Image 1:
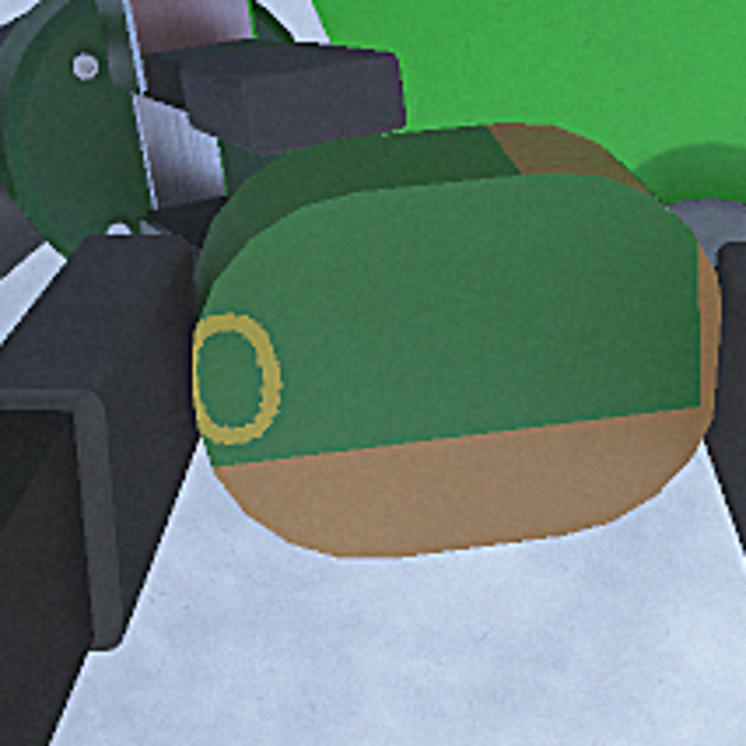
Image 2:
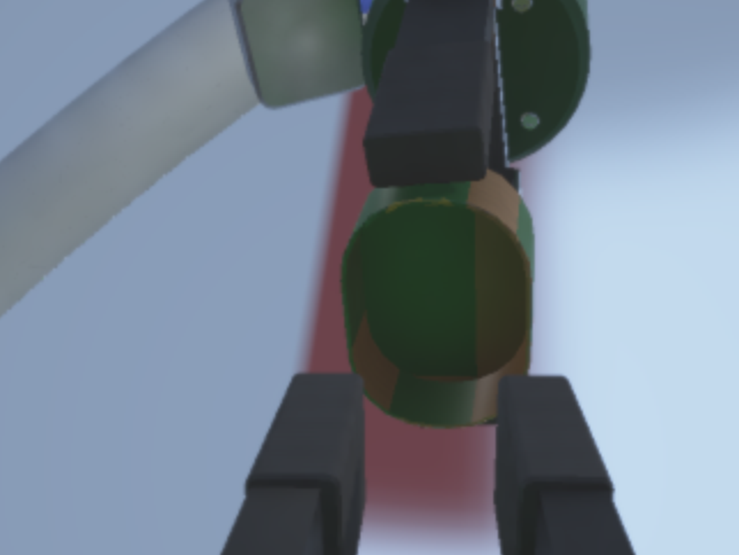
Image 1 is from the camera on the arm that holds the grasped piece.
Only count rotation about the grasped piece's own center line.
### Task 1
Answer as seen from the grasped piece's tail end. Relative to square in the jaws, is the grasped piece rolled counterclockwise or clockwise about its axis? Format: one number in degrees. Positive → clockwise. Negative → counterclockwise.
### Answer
-4
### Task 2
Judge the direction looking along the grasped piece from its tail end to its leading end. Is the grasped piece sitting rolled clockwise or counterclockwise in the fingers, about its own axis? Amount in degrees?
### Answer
Counterclockwise, 4°
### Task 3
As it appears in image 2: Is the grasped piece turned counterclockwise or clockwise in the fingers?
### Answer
Clockwise
